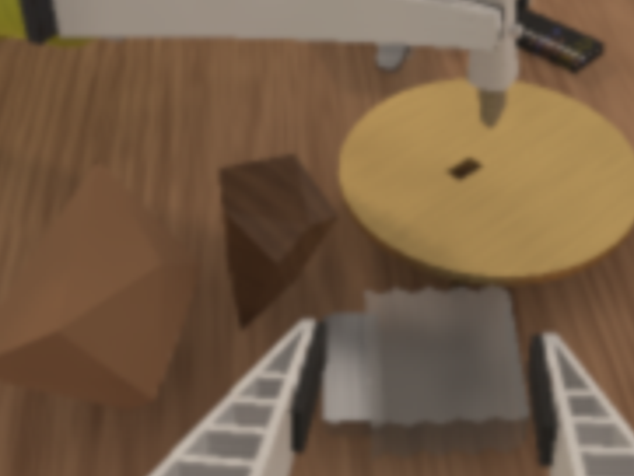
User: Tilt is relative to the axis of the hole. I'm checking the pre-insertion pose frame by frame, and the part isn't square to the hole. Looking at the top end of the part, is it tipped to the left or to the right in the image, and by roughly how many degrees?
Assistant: To the left, about 4°
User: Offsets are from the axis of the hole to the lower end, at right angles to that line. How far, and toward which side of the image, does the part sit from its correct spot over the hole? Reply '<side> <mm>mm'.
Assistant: right 6.3mm
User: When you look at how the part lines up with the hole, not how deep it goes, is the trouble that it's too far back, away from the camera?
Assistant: No
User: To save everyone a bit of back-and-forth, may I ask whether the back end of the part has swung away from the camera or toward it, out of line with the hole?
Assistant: Toward
